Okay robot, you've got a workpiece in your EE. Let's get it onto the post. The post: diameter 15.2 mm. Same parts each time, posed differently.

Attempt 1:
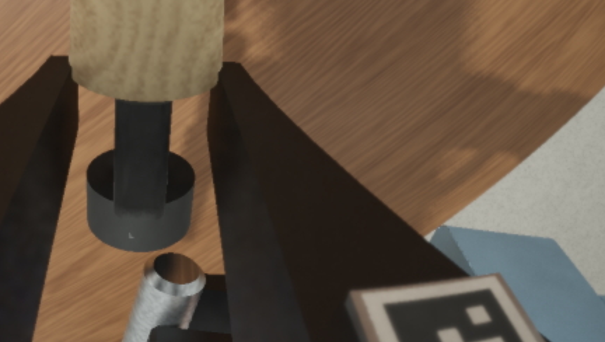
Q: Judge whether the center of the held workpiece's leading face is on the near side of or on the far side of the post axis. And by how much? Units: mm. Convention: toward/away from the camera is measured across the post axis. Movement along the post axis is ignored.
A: Far side, 9.1 mm
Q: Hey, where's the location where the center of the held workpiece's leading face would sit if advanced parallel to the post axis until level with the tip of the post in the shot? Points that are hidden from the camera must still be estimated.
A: (135, 232)
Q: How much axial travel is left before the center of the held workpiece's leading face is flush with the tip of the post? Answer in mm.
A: 4.5 mm

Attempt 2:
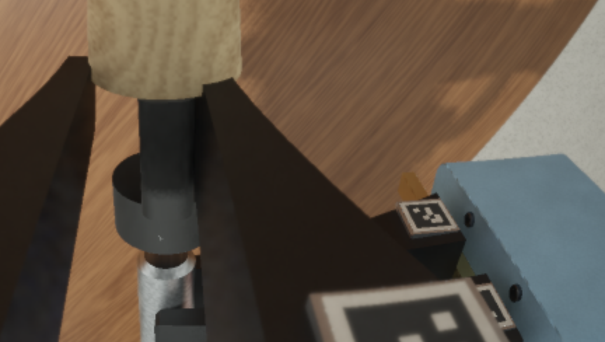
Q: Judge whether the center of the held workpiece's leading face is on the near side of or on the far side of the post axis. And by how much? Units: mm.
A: Far side, 0.3 mm
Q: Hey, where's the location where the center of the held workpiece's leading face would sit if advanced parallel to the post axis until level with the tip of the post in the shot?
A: (167, 253)
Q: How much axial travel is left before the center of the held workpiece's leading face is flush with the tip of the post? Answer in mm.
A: 10.6 mm
